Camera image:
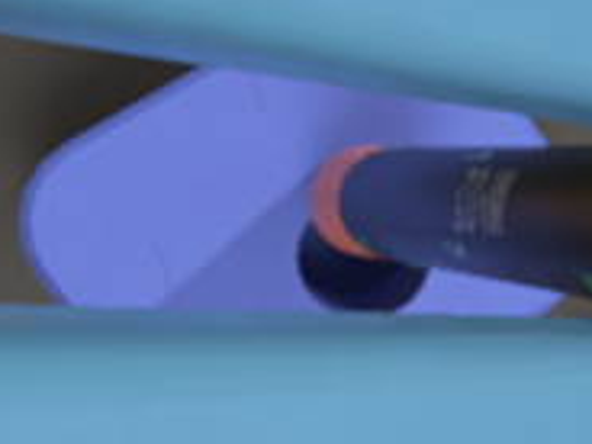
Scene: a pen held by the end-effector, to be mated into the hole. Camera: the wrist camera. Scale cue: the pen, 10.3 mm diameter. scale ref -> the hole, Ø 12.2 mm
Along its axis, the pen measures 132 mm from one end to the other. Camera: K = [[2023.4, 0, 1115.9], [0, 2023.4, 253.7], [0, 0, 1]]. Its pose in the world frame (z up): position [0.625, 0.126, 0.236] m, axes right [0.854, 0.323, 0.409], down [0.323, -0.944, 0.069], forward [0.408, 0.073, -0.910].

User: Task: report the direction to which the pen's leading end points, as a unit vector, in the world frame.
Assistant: [-0.13, -0.07, -0.99]
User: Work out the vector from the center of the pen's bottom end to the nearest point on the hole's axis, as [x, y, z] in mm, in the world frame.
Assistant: [1.9, -5.1, 0.0]
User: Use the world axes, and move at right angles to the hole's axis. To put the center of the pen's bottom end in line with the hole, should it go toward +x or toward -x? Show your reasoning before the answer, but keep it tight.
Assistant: Move to the right ≈ 0.0 mm, along [0.94, 0.35, 0.00]
Move toward the bottom of the picture ≈ 5.5 mm, along [0.35, -0.94, 0.00]
x: 0.0 × 0.94 + 5.5 × 0.35 = 1.9 mm
Answer: +x
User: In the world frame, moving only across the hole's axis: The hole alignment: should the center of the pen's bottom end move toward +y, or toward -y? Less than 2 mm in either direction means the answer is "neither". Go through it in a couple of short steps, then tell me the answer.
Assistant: Move to the right ≈ 0.0 mm, along [0.94, 0.35, 0.00]
Move toward the bottom of the picture ≈ 5.5 mm, along [0.35, -0.94, 0.00]
y: 0.0 × 0.35 + 5.5 × -0.94 = -5.2 mm
Answer: -y
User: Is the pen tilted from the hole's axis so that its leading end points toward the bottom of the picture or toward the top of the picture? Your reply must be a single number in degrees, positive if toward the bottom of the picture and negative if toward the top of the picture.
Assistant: 1
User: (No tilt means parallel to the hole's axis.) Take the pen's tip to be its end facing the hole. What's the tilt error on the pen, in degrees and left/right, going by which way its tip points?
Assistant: 8° left
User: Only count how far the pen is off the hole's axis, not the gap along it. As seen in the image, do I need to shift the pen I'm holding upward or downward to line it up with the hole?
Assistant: downward
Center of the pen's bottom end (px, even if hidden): (363, 200)
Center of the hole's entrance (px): (364, 257)
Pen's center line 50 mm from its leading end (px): (514, 214)
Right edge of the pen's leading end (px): (408, 199)
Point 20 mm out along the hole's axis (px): (381, 273)
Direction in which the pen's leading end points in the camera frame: [-0.54, -0.04, 0.84]
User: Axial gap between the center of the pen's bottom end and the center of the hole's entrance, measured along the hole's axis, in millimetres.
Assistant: Unclear from nearly end-on: probably 0 to 6 mm. A look from the side would settle it.
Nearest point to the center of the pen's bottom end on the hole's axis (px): (365, 257)
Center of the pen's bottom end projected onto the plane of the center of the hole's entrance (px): (363, 199)
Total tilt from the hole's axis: 8°
